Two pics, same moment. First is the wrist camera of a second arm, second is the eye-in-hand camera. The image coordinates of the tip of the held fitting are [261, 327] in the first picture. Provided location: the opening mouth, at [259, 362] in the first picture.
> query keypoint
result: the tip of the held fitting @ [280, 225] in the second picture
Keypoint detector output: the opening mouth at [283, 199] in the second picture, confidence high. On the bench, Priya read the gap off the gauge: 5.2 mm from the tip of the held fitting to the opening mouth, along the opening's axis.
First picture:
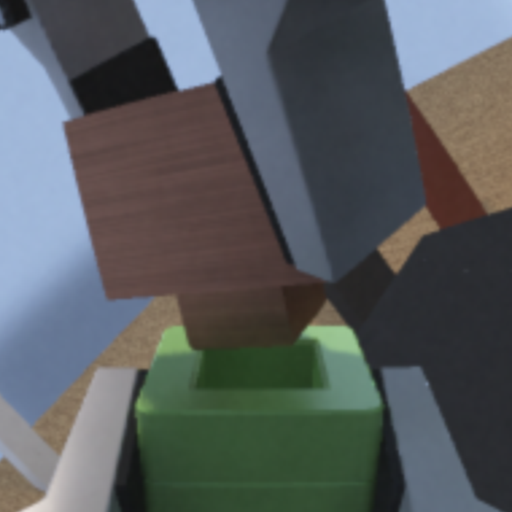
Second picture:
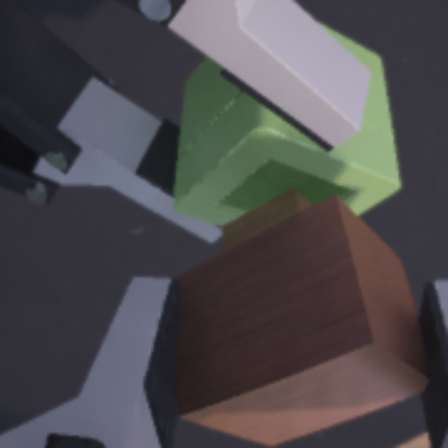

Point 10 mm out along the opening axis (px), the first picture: [259, 291]
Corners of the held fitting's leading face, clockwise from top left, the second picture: [223, 224], [293, 187], [335, 226], [270, 259]
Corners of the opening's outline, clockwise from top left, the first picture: [204, 340], [314, 340], [325, 387], [194, 387]
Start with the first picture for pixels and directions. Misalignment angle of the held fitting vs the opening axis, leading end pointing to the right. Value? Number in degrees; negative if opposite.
+12
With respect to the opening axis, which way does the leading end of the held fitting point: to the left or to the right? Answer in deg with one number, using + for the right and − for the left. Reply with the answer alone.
+12
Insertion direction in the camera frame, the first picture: [0.00, 0.97, 0.25]
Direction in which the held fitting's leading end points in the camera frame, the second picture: [-0.16, -0.74, 0.65]
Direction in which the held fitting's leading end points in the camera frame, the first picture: [0.20, 0.95, 0.23]
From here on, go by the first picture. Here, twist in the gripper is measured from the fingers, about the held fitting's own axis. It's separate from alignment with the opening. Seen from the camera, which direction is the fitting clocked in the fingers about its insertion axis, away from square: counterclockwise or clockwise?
counterclockwise
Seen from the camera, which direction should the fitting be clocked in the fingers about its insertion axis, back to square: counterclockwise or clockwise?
clockwise
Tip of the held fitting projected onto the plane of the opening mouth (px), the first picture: [261, 363]
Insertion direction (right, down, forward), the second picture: [-0.03, -0.84, 0.54]
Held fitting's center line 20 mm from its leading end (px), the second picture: [299, 331]
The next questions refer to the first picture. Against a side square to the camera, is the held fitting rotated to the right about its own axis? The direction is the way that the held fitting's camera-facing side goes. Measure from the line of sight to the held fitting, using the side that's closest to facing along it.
No
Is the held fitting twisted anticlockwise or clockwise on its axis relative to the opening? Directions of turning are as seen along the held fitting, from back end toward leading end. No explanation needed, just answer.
Clockwise
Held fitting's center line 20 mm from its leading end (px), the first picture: [229, 179]
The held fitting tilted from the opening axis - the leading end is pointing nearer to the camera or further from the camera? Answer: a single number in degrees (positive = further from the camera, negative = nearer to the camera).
0
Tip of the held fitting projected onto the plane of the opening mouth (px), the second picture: [280, 199]
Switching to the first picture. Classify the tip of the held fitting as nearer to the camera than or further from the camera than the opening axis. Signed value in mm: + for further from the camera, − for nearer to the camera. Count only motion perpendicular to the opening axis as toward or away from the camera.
-1
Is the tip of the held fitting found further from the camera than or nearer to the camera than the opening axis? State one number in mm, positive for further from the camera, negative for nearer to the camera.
-1
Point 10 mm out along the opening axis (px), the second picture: [285, 251]
